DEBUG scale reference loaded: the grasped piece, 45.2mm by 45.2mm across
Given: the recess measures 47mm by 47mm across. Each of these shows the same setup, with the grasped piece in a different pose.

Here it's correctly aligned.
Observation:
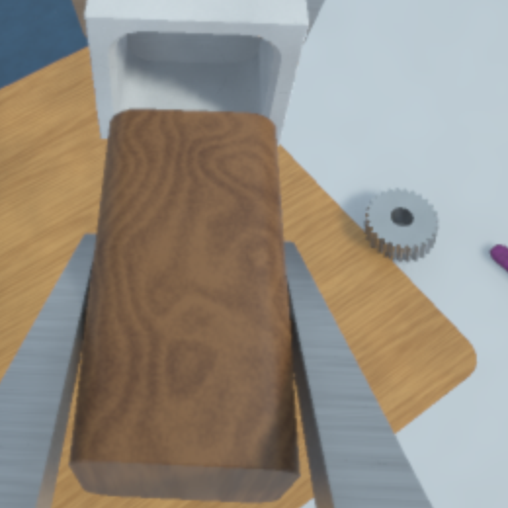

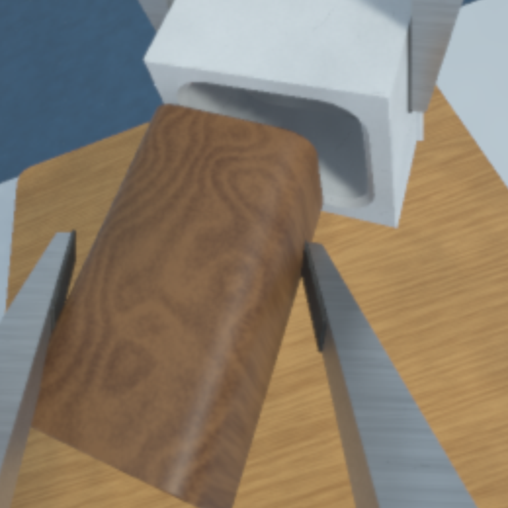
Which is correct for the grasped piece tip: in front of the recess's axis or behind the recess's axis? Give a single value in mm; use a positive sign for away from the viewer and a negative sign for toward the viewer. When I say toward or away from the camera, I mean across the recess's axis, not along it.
8.3

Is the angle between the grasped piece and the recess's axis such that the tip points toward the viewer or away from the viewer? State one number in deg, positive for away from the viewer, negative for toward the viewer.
-3

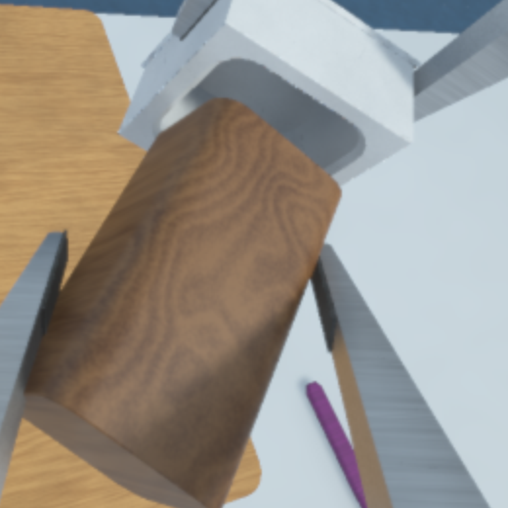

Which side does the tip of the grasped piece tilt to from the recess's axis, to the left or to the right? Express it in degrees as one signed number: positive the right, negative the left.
12

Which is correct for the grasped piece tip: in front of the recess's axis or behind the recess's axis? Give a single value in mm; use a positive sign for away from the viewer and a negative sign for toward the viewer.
2.7

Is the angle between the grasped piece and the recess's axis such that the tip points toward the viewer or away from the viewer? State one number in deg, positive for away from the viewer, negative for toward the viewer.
-6

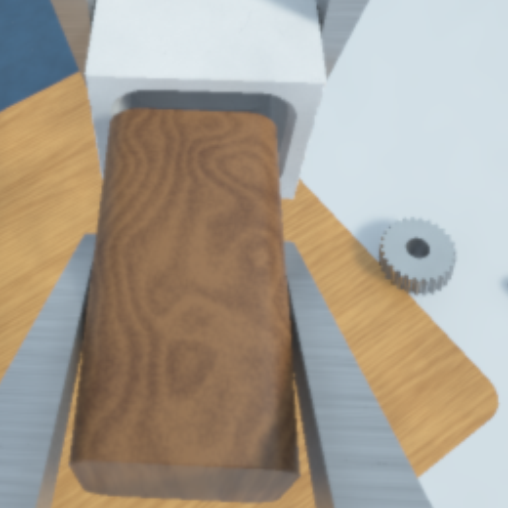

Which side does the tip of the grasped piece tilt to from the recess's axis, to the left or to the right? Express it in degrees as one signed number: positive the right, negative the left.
0

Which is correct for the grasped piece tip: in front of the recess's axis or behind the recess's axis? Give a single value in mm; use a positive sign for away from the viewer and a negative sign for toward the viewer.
0.2

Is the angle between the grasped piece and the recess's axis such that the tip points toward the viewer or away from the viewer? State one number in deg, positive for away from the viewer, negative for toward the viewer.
0

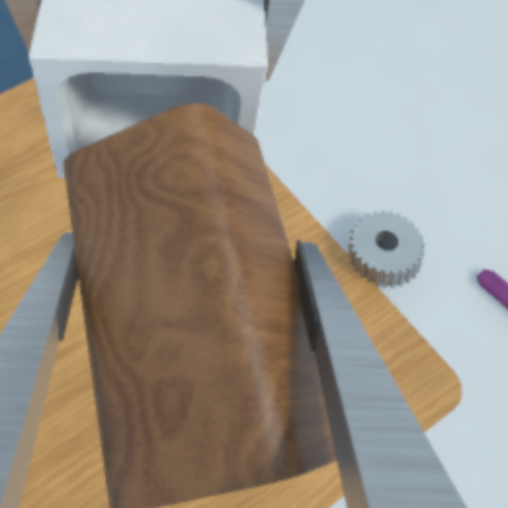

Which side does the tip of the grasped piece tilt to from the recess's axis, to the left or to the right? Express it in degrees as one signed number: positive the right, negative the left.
-14

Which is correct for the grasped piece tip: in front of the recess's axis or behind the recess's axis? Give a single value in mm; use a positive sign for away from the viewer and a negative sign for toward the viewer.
-2.9

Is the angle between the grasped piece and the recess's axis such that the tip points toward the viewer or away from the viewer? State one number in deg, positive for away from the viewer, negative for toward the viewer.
-9
